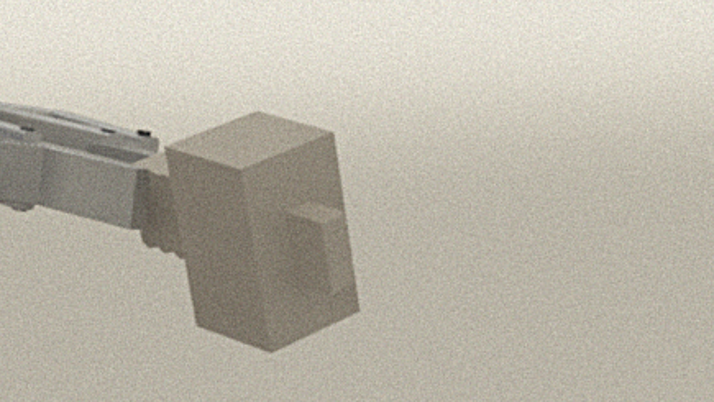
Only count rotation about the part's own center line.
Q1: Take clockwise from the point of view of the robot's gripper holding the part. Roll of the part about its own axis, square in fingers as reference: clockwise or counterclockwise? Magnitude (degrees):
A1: Clockwise, 20°
